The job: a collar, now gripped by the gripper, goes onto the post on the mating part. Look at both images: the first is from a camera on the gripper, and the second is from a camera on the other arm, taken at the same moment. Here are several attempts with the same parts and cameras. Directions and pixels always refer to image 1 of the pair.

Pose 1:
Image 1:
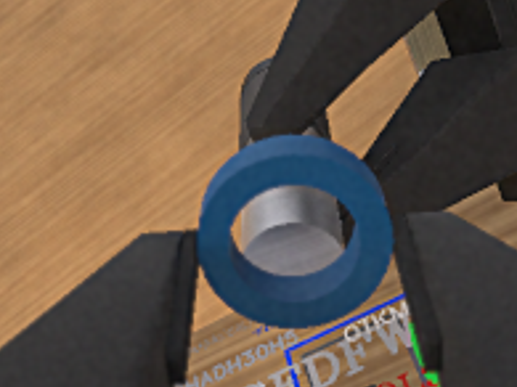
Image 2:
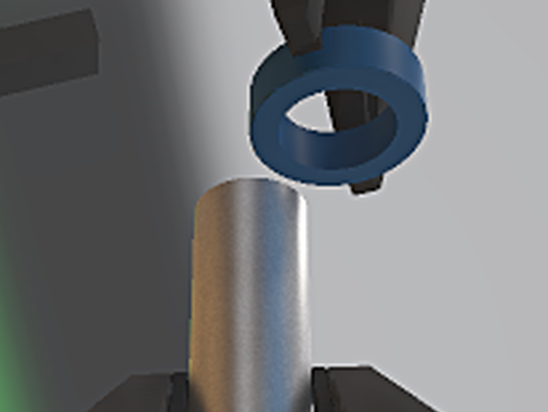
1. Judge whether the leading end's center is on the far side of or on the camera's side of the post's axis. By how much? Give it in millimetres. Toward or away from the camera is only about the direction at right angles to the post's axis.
Camera's side, 13.5 mm
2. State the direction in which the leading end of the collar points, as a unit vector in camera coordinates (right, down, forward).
[0.08, -0.45, 0.89]

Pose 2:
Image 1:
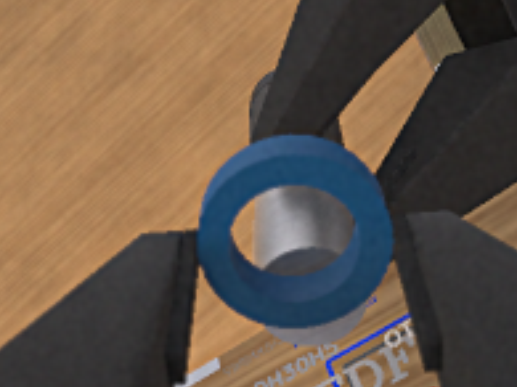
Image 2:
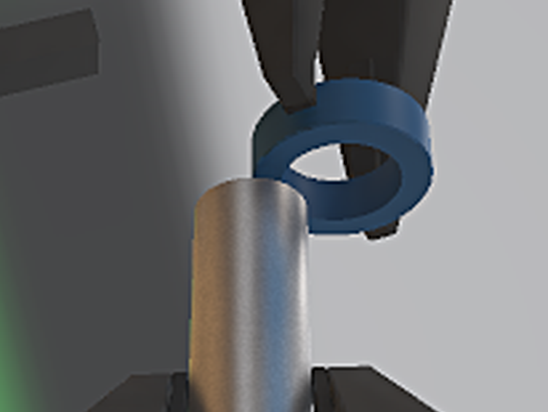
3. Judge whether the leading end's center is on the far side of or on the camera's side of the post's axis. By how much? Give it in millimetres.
Camera's side, 13.3 mm
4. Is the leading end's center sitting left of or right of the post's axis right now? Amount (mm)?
Left, 1.6 mm
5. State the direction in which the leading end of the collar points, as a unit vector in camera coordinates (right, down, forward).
[0.08, -0.45, 0.89]

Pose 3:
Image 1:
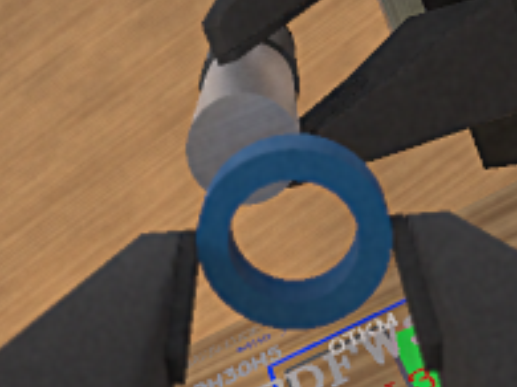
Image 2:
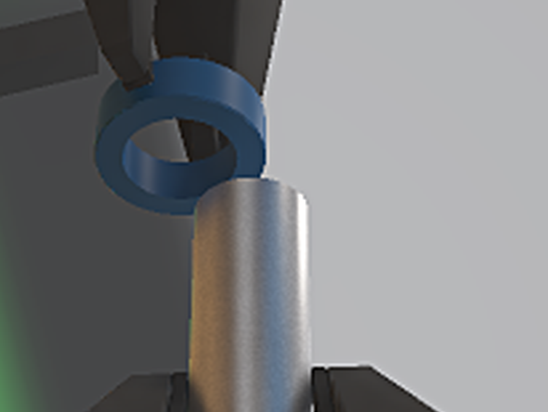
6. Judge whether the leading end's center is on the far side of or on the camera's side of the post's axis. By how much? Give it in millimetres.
Far side, 8.4 mm
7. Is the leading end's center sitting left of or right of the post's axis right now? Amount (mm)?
Right, 7.0 mm
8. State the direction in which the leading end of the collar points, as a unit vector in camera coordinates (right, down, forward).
[0.13, -0.37, 0.92]

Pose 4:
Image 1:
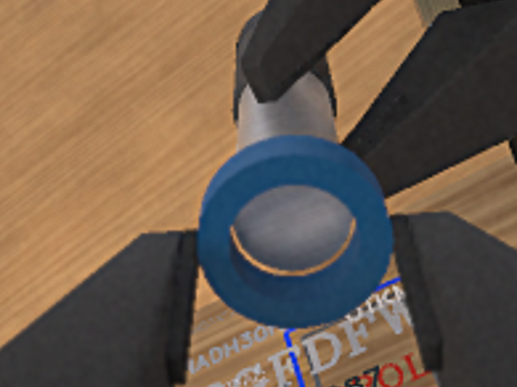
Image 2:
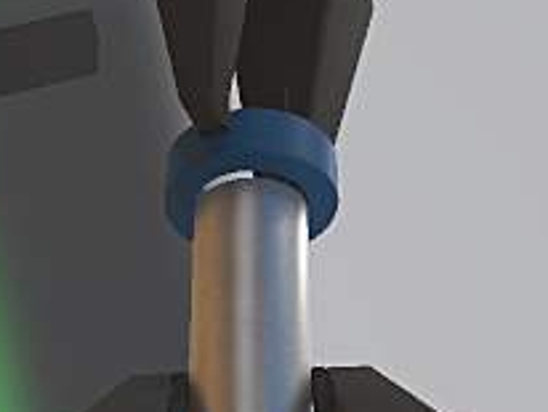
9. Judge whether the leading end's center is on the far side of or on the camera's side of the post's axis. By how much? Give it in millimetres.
0.0 mm
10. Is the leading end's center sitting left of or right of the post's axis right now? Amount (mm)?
0.0 mm
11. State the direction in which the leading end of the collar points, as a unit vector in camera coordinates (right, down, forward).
[0.08, -0.45, 0.89]

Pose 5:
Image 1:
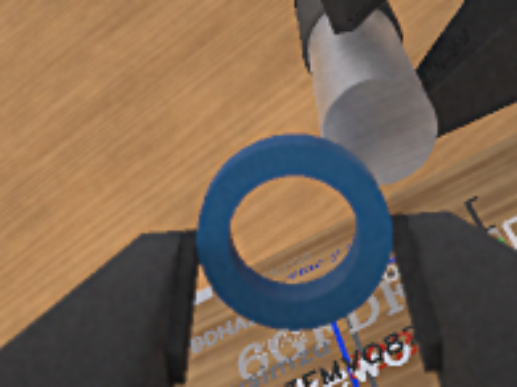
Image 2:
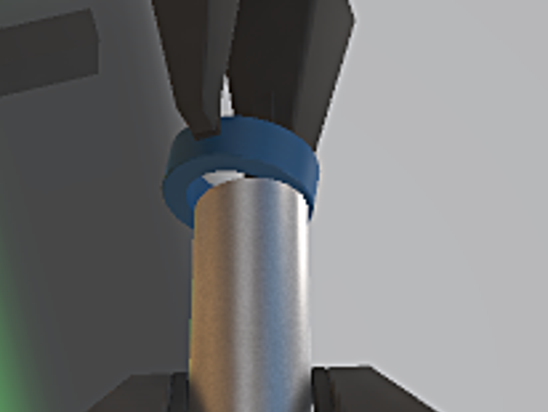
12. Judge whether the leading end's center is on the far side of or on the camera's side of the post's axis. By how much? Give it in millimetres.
Far side, 5.7 mm
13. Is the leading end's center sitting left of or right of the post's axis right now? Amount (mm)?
Left, 14.2 mm
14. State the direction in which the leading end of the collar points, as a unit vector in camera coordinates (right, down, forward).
[0.11, -0.29, 0.95]

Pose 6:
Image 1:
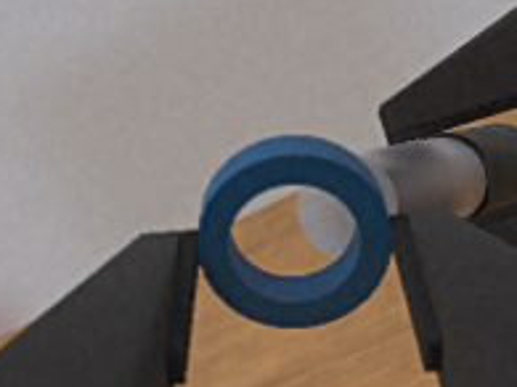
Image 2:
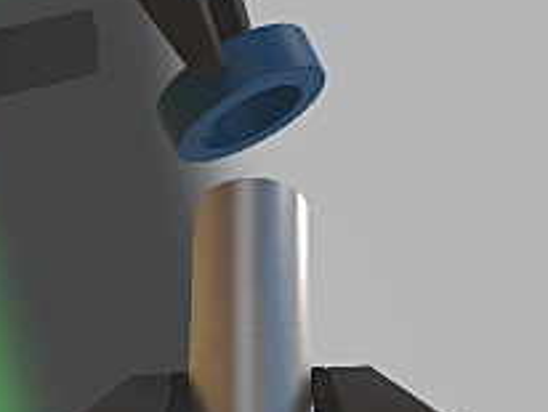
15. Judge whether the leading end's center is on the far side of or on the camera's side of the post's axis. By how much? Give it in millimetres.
Far side, 0.1 mm
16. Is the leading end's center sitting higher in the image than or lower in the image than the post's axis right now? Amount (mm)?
Higher, 0.1 mm
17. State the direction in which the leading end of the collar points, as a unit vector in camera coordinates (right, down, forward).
[0.08, -0.45, 0.89]
